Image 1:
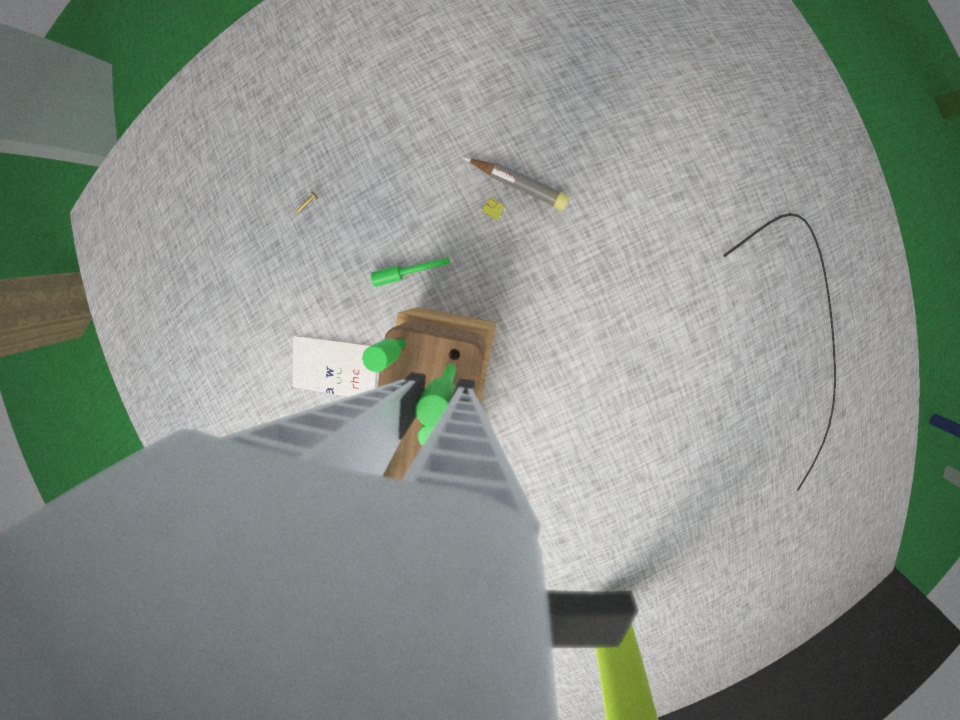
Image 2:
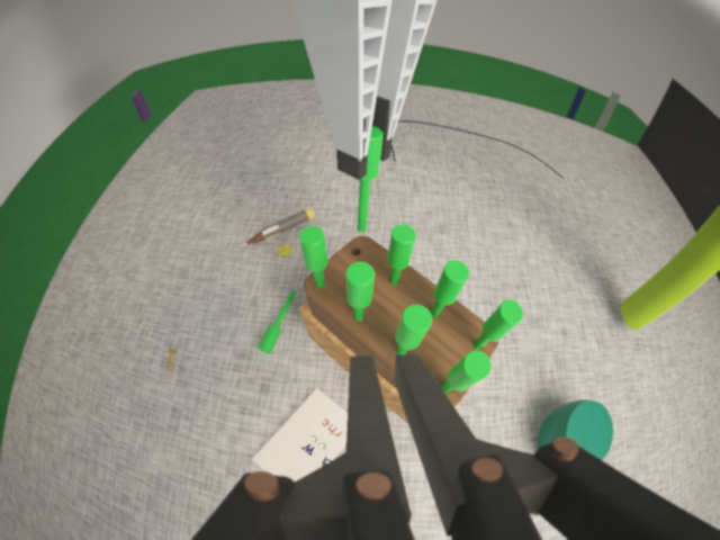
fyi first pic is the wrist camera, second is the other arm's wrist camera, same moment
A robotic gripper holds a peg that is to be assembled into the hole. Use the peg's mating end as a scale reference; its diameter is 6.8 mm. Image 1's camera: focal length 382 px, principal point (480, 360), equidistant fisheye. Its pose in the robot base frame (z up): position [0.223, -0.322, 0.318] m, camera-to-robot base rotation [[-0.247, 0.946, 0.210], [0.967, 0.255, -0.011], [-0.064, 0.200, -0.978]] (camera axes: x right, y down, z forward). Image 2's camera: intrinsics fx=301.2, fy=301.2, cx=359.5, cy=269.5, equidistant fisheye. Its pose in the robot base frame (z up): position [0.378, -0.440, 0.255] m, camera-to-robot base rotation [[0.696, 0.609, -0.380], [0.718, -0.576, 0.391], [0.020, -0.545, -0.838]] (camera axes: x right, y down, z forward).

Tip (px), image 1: (450, 369)
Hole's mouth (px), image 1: (454, 354)
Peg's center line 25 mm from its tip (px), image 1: (446, 380)
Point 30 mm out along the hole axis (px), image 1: (447, 364)
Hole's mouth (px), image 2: (355, 251)
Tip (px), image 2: (361, 228)
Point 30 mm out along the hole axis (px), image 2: (356, 226)
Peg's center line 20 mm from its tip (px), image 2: (363, 207)
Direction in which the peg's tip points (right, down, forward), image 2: [-0.05, 0.57, 0.82]
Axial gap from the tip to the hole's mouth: 28.5 mm
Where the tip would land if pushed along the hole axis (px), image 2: (360, 252)
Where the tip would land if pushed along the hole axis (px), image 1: (456, 360)
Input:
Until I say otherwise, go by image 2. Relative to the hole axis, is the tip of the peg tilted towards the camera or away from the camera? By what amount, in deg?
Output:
2° towards
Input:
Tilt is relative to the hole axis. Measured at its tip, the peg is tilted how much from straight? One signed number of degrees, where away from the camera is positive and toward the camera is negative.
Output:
-2°
